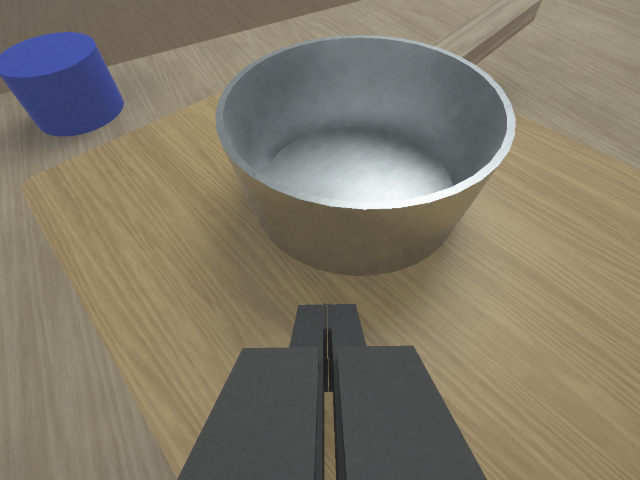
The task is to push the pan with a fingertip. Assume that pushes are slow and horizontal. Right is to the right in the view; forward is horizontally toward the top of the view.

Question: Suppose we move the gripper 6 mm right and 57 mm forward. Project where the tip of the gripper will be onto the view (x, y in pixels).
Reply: (337, 219)

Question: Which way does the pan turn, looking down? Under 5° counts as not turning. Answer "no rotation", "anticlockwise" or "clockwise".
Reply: no rotation
